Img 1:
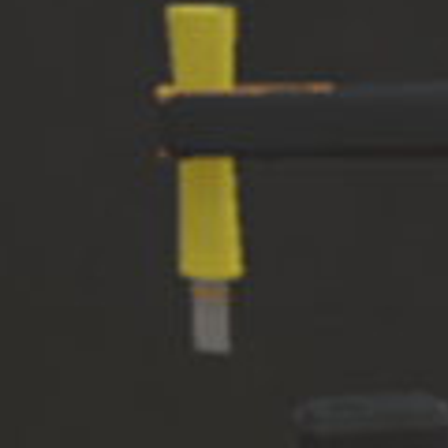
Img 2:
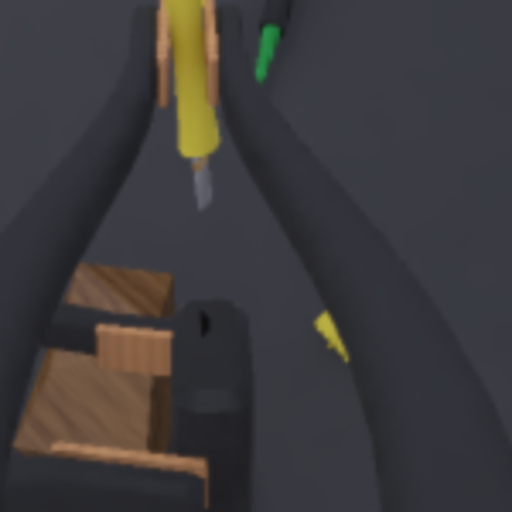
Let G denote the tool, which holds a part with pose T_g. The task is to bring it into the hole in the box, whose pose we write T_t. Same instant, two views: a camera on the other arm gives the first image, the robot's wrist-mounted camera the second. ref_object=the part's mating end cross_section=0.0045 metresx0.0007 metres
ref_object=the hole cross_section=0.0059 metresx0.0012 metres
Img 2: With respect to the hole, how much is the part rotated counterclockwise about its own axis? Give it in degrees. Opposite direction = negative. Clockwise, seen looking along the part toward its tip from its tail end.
-24
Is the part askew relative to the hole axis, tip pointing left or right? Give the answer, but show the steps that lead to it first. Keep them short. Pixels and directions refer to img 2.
Tip at [206, 203]
30 mm back along its center line: [185, 22]
If it were straight, that would be at [205, 21]
The difference has a component of 19.5 px left
At about 6.98 px/mm, that's 19.5 / 6.98 = 2.8 mm
Its tail end leans asin(2.8 / 30) = 5° that way, so its tip points right
Final answer: right
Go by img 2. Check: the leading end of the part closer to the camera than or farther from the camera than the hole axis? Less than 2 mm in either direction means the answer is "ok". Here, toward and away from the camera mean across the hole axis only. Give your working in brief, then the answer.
Img 2: tip at [206, 203], hole at [205, 323]
Img 1: tip at [213, 349], hole at [346, 406]
Let g be the gap along the axis, d the offset away from img 2's camera, and s the offset to the right in img 2
s ≈ 0.3 mm
In img 2 it looks 17.1 mm out along the axis: 0.78 g + 0.63 d = 17.1
In img 1 it looks -16.8 mm across the axis (right is positive): -0.99 d - 0.13 s = -16.8
Solving: g = 8.2 mm, d = 16.9 mm
Final answer: farther
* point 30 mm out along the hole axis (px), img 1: [345, 172]
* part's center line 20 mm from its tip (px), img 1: [207, 191]
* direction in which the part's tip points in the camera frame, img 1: [-0.02, 0.92, 0.40]
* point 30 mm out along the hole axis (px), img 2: [204, 131]
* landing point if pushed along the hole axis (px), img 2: [206, 249]
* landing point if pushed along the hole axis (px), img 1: [216, 412]
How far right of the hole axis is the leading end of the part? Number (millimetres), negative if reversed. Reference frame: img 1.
-16.8
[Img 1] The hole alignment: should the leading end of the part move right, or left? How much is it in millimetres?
16.8 mm right
